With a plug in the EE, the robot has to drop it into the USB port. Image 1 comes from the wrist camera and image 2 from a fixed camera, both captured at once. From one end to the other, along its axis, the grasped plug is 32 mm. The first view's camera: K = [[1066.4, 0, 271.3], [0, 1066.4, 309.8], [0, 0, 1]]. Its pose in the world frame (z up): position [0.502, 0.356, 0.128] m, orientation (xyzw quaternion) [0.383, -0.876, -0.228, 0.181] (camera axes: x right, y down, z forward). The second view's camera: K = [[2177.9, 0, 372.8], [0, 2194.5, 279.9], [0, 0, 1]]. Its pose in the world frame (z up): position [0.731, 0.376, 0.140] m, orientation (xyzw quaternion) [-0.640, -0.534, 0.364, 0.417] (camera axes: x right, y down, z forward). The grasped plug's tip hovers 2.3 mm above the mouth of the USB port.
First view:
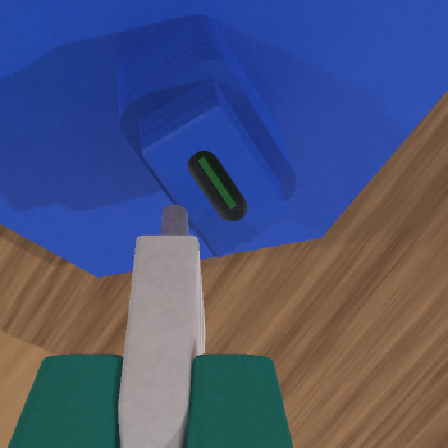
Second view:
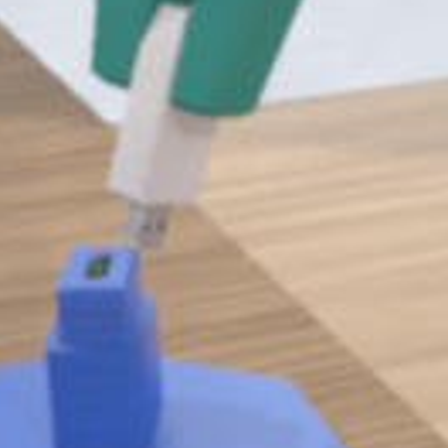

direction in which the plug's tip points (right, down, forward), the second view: [-0.25, 0.95, 0.19]
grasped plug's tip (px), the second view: [140, 247]
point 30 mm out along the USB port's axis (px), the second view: [81, 49]
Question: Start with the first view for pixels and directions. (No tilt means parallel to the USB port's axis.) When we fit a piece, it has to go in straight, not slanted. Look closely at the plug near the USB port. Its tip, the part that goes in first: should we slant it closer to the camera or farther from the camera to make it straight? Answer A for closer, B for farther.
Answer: B
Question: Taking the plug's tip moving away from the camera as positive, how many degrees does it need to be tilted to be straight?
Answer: 17°
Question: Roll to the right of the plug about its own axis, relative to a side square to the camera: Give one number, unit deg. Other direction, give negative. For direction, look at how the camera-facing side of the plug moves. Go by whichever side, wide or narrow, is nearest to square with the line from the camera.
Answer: -7
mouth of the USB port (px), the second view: [98, 266]
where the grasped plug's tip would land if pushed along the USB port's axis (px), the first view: [175, 220]
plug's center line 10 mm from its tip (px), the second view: [158, 175]
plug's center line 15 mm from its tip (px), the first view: [168, 348]
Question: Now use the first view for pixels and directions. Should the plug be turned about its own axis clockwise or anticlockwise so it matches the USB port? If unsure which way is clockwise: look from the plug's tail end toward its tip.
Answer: anticlockwise
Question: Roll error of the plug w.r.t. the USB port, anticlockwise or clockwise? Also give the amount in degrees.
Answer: clockwise, 28°
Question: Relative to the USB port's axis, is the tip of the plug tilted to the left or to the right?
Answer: right
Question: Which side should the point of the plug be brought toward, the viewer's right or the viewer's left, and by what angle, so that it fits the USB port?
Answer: The viewer's left, 10°
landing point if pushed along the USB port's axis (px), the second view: [141, 263]
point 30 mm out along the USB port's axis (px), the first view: [256, 354]
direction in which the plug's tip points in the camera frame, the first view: [0.00, -0.77, 0.63]
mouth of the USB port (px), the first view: [218, 187]
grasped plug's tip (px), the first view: [177, 231]
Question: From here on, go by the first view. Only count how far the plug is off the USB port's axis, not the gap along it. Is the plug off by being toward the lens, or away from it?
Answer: Away from the lens, 3.0 mm.
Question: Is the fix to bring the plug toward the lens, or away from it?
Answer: Toward the lens, 3.0 mm.
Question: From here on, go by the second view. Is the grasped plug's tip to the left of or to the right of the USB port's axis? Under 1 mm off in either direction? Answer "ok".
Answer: right
